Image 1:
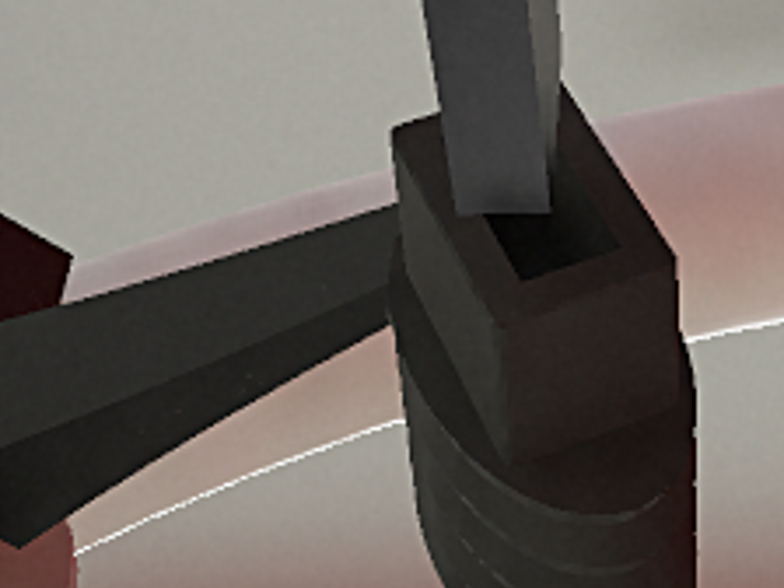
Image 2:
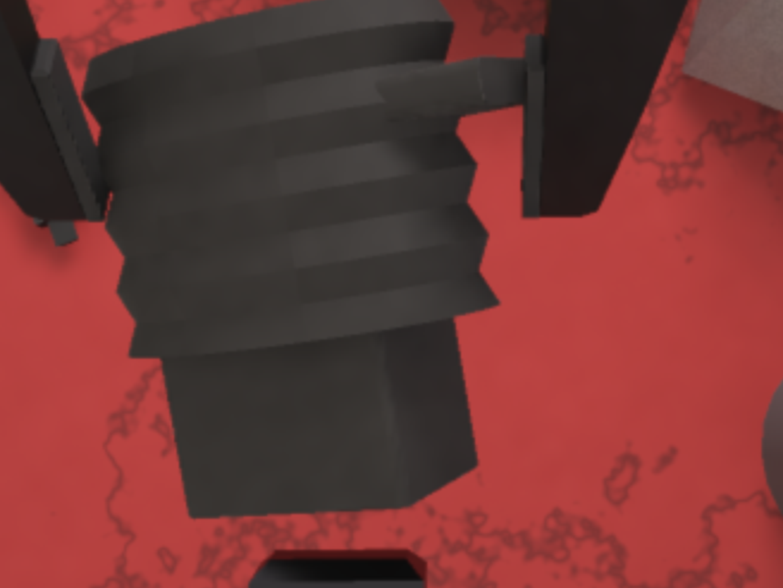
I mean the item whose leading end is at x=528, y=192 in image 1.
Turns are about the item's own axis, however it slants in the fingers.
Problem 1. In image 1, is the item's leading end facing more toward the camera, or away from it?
toward

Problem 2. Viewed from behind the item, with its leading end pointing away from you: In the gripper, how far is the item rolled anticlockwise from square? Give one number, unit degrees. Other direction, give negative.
-26
